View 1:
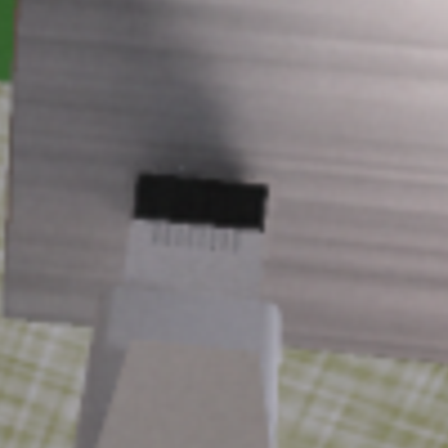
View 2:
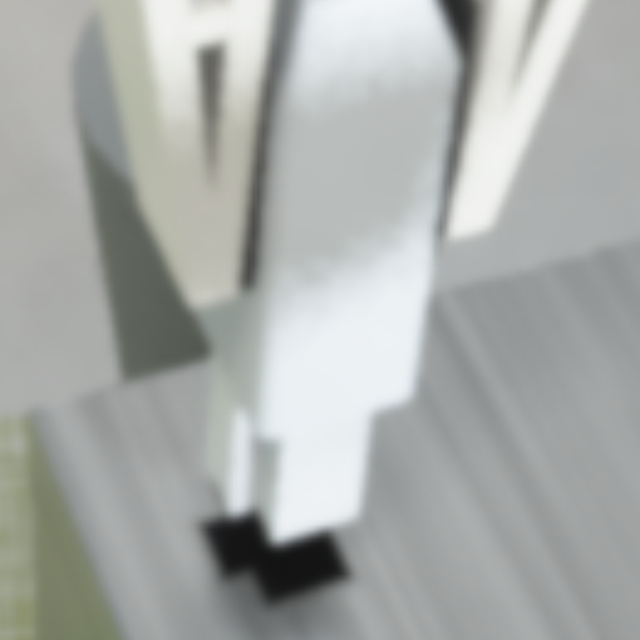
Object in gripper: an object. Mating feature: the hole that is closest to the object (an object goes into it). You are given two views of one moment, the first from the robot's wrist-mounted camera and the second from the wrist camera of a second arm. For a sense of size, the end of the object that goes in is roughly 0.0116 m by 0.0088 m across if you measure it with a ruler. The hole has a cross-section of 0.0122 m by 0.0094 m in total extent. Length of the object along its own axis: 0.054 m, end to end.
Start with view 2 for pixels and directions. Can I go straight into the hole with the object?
Yes. It's lined up and straight, so push it straight in.
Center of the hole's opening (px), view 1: (199, 211)
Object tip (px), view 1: (194, 255)
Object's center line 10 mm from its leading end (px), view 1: (188, 317)
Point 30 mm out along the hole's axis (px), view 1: (179, 404)
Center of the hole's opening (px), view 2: (281, 529)
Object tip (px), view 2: (286, 470)
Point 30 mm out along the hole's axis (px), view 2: (303, 277)
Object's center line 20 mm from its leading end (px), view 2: (302, 299)
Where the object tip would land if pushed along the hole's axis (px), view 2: (281, 529)
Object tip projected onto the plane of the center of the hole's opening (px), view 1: (199, 211)
